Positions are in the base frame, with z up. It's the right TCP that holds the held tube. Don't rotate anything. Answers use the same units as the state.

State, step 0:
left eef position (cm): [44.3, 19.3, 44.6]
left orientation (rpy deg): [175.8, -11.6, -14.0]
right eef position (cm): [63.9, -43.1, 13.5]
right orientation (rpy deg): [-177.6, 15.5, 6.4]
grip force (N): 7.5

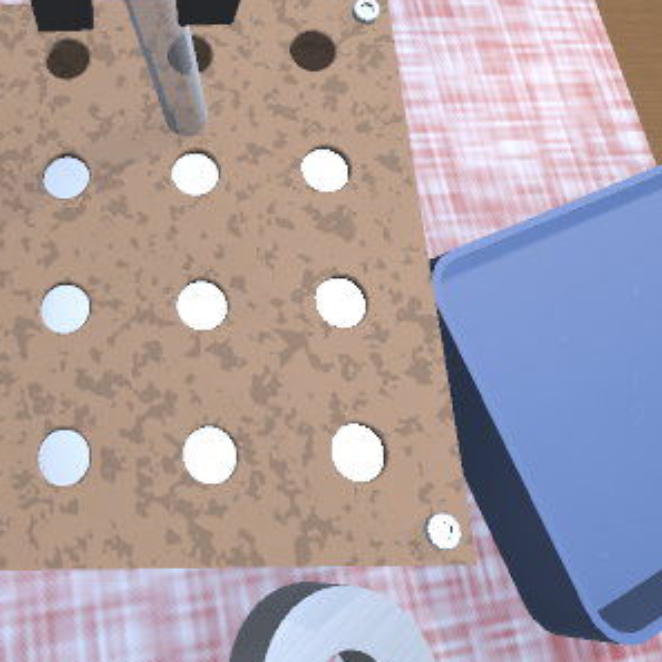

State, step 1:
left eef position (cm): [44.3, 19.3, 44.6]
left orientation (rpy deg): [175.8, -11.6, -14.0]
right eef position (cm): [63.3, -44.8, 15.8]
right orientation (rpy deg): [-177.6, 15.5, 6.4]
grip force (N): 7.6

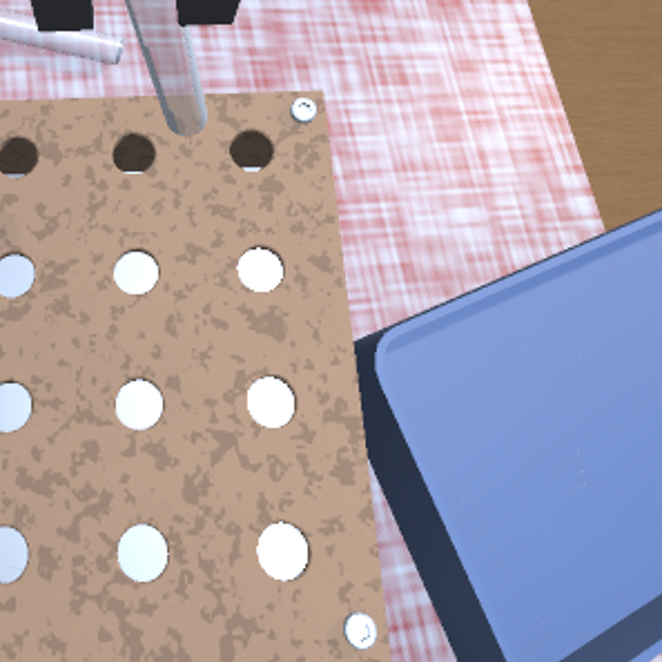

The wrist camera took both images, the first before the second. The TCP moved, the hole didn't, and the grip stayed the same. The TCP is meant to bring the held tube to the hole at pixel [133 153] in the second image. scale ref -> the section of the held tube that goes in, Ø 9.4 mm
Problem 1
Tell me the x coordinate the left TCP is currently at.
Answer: 44.3 cm
